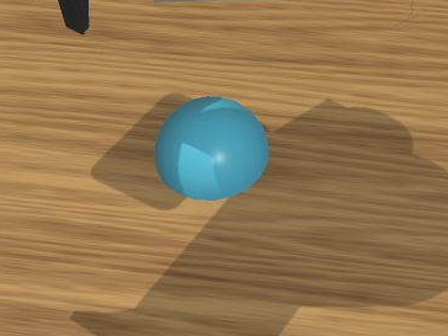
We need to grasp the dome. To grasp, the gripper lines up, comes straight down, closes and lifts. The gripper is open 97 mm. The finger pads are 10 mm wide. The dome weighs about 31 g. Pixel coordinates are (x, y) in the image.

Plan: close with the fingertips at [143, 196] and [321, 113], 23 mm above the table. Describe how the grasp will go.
The fingers miss it, and close on air.
